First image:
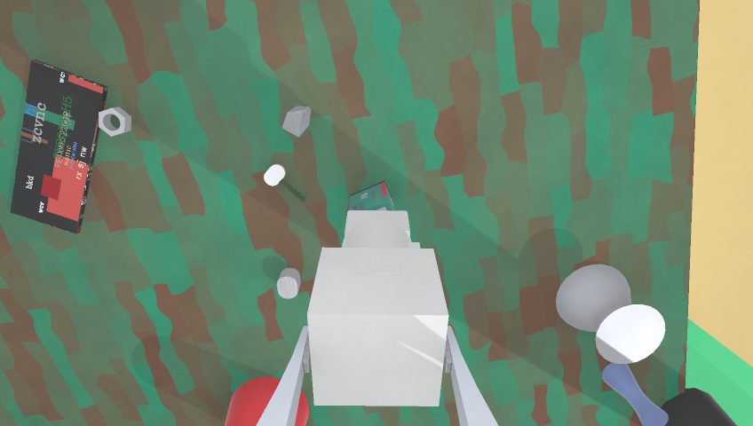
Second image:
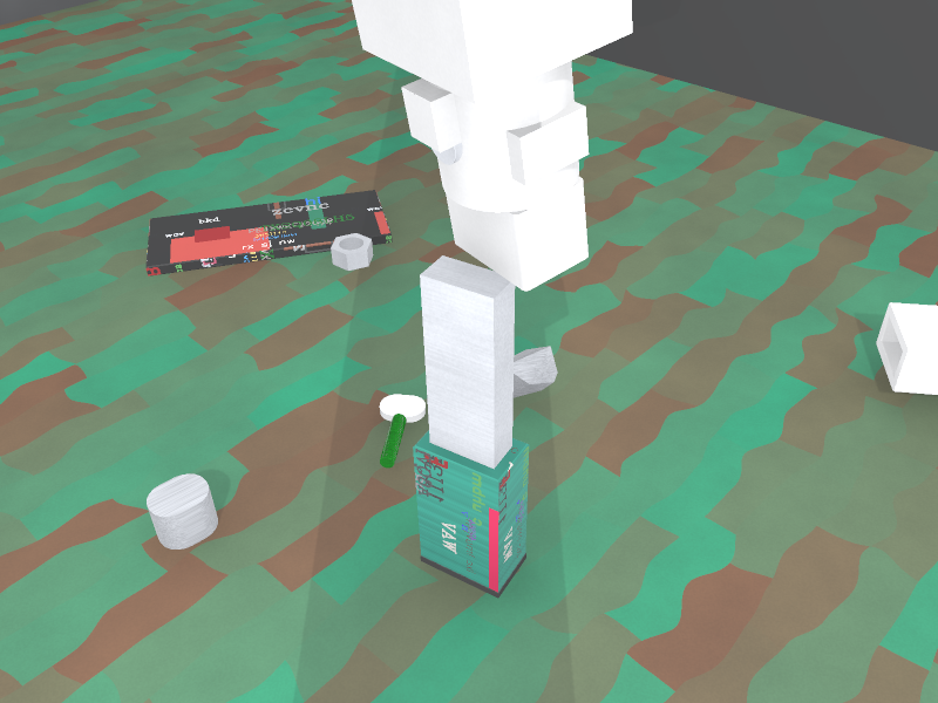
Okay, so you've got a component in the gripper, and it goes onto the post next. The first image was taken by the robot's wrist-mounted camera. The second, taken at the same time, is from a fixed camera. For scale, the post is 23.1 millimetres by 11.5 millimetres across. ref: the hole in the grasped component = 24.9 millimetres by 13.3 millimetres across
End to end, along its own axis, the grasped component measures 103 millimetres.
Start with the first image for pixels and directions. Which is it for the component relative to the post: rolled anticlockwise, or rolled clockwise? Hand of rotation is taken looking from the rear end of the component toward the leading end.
clockwise
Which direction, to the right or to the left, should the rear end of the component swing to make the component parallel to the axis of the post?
right
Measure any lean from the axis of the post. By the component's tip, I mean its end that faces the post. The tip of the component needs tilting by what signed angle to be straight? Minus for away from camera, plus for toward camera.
-8°
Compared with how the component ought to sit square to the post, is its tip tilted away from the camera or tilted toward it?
Toward it
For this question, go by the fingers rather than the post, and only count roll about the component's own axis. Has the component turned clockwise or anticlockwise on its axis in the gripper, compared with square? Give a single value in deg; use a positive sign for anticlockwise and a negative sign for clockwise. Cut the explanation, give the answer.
-1
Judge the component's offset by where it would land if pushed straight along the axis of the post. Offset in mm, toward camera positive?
18 mm
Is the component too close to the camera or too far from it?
Too close
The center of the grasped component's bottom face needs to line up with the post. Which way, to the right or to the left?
left
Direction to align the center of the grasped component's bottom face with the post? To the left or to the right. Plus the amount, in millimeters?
2 mm left
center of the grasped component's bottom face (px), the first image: (377, 227)
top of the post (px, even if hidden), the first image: (376, 254)
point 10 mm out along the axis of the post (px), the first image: (377, 261)
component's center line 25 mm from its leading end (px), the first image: (377, 250)
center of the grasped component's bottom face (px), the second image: (519, 249)
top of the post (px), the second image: (467, 276)
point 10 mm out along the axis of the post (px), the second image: (466, 244)
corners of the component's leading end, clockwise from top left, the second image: (452, 243), (514, 211), (591, 256), (525, 293)
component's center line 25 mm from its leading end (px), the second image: (509, 170)
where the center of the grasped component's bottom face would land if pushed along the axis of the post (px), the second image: (519, 256)
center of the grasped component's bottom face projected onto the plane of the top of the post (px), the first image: (377, 226)
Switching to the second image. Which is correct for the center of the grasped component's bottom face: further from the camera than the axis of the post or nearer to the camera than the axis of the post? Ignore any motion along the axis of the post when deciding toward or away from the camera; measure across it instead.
further
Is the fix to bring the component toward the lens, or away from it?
Toward the lens, 10 mm.
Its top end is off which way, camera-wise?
Toward the camera.
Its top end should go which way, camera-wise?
Away from the camera.
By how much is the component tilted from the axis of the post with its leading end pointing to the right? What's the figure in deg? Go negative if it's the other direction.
7
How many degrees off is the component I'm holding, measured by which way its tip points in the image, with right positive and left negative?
7°
